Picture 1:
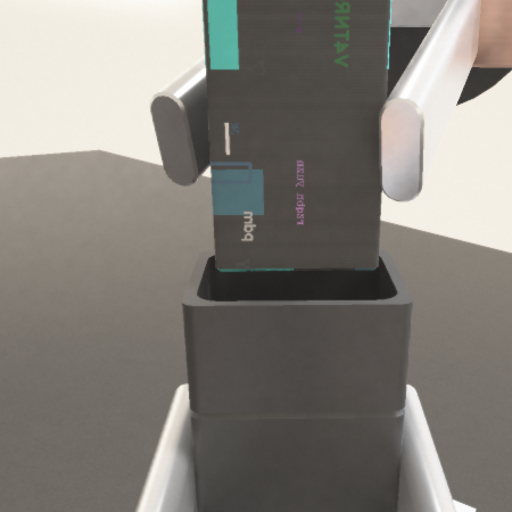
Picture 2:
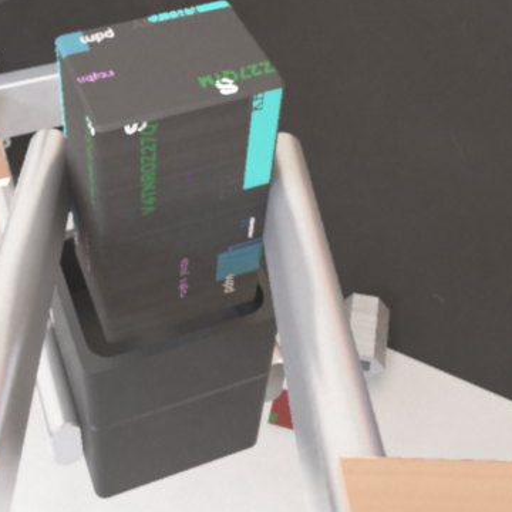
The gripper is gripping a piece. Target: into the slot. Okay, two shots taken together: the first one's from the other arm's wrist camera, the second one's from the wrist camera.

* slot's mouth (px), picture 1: (296, 274)
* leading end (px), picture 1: (295, 253)
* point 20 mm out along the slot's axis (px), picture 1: (296, 158)
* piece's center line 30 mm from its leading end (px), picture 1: (295, 73)
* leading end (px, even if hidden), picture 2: (163, 275)
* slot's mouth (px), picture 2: (158, 273)
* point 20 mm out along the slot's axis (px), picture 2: (158, 202)
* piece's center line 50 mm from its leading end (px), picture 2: (166, 60)
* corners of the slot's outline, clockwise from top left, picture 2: (52, 242), (213, 198), (271, 307), (92, 363)
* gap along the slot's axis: 3.0 mm
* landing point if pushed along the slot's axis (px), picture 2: (162, 285)
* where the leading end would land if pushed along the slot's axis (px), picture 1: (295, 269)
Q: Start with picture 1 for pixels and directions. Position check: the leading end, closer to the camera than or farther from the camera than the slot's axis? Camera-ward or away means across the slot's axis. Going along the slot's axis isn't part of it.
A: farther
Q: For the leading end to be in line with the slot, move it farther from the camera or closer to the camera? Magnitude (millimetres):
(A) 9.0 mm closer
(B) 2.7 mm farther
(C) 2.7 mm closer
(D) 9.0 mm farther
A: C
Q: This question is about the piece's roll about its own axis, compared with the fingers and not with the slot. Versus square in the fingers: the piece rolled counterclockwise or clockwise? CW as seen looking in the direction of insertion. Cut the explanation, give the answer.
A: counterclockwise
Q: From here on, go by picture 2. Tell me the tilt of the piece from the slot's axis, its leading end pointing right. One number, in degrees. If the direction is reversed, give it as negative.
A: 0.0
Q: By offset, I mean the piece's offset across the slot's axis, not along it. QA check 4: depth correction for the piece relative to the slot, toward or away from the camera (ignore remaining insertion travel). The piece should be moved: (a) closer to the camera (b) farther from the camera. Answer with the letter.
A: b
